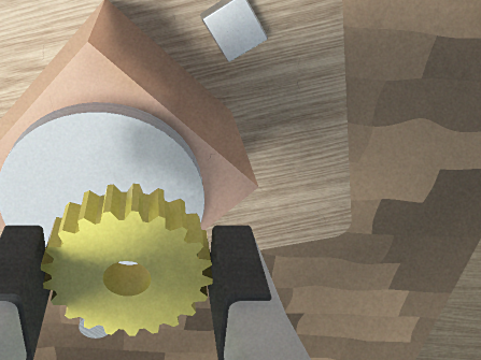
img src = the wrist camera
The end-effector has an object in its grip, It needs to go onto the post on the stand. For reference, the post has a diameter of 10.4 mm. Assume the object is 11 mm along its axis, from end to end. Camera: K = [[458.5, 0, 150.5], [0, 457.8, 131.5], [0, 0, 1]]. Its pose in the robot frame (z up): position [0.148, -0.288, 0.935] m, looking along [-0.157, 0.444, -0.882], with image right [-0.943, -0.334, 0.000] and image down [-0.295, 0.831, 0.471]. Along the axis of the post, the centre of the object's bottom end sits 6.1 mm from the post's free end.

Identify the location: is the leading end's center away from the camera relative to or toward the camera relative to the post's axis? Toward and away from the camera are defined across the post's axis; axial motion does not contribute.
toward
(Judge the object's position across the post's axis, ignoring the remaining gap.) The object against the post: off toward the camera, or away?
toward the camera
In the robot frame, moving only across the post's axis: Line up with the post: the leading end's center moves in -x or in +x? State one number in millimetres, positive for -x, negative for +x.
2
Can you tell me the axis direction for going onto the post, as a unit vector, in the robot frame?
[0.00, 0.00, -1.00]
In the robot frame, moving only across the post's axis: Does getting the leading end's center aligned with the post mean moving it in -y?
no
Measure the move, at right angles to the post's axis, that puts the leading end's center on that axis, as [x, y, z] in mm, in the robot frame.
[-1.6, 41.1, 0.0]
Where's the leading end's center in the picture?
(128, 248)
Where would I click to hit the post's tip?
(94, 327)
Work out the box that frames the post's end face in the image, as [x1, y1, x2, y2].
[78, 316, 110, 338]
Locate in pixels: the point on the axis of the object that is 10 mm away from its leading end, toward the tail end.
(127, 276)
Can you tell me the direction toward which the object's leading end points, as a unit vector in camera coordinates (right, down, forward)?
[0.00, -0.48, 0.88]
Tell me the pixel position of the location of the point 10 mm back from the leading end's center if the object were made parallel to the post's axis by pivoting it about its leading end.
(127, 275)
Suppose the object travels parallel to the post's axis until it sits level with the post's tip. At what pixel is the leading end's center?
(129, 233)
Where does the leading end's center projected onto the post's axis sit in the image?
(92, 344)
